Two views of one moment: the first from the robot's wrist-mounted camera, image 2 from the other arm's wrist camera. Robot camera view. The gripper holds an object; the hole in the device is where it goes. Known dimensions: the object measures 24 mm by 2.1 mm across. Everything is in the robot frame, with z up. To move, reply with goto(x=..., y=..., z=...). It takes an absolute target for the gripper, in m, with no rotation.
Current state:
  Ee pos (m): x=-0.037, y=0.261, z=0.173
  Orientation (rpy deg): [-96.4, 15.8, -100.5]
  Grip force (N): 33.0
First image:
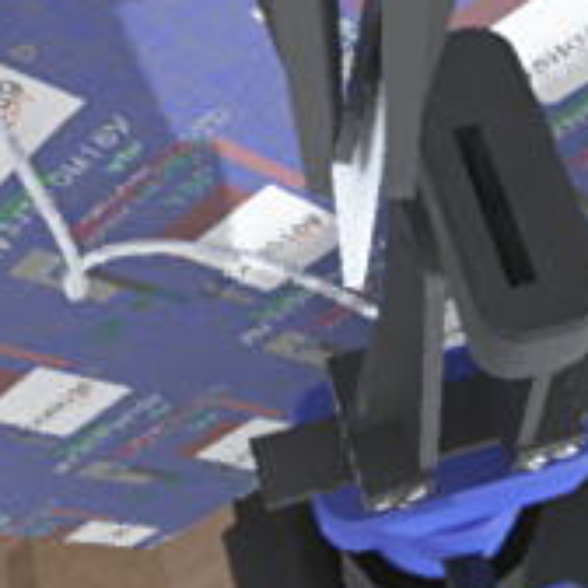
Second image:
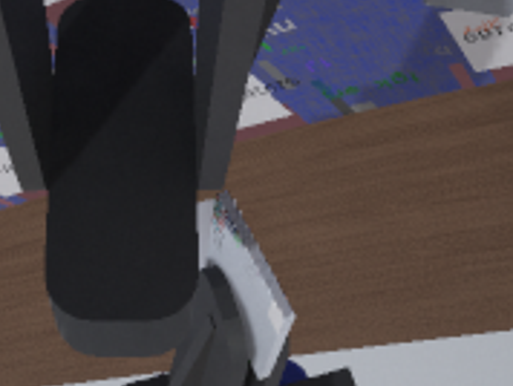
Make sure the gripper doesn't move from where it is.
goto(x=-0.037, y=0.261, z=0.173)
